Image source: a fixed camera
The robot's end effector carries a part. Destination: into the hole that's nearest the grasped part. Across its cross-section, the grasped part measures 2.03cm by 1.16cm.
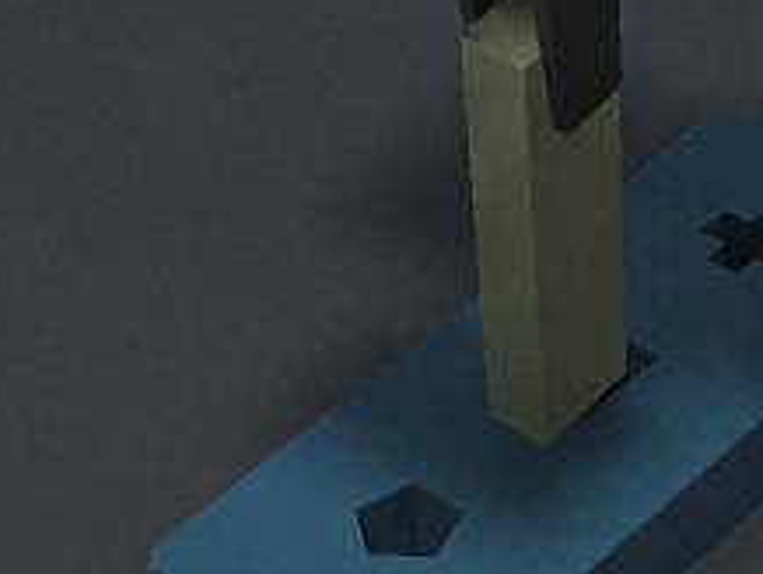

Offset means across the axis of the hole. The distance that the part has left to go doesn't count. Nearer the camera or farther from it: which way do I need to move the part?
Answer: Farther from it.
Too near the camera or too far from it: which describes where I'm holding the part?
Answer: Too near the camera.
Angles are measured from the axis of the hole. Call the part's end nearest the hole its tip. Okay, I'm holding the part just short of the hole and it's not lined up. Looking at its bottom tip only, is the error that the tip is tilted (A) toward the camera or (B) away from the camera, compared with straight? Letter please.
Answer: B
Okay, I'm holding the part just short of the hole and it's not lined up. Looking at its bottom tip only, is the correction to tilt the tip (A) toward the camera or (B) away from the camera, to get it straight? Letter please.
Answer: A
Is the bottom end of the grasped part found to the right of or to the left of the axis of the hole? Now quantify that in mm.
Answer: 5 mm left
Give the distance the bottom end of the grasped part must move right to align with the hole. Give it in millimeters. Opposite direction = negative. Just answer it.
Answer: 5
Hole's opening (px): (587, 375)
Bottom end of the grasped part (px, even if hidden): (558, 394)
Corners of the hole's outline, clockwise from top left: (515, 394), (599, 326), (659, 356), (575, 425)
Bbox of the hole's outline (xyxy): [515, 326, 659, 425]
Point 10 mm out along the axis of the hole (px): (585, 328)
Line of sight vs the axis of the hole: 50°
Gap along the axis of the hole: 4 mm
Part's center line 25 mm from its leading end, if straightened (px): (551, 272)
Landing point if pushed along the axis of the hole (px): (559, 412)
